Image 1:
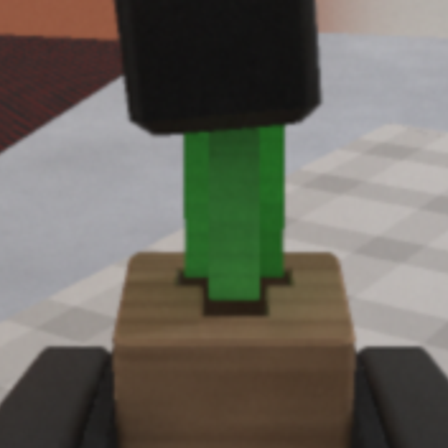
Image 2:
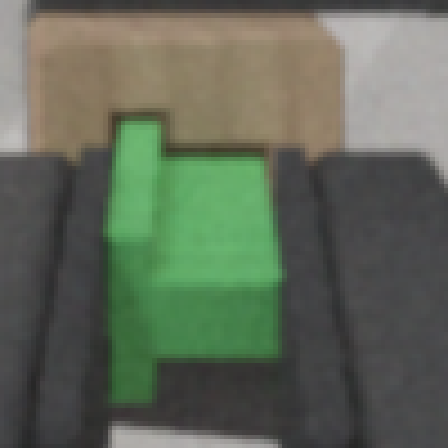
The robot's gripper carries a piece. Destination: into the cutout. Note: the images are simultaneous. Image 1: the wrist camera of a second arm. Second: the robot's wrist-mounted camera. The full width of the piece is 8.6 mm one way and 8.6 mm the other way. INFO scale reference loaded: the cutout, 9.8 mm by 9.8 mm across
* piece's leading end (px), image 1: [234, 285]
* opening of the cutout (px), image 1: [234, 291]
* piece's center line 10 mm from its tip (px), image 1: [234, 170]
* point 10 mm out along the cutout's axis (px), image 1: [234, 179]
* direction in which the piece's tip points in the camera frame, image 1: [0.00, 0.95, 0.30]
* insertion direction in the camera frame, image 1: [0.00, 0.92, 0.40]
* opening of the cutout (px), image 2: [191, 188]
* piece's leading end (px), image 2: [192, 190]
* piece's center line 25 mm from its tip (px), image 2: [193, 304]
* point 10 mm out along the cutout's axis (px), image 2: [210, 228]
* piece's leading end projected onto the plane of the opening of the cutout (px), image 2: [191, 188]
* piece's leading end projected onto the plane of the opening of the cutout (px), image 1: [234, 291]
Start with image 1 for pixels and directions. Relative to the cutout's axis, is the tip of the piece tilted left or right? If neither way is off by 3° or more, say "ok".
ok
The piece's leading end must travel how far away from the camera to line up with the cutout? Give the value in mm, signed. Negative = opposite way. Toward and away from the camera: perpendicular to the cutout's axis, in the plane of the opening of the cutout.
0.0
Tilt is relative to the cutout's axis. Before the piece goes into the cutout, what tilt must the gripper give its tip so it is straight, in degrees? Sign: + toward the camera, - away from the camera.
-6.0°
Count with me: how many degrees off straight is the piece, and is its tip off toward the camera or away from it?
6.0 degrees, toward the camera.
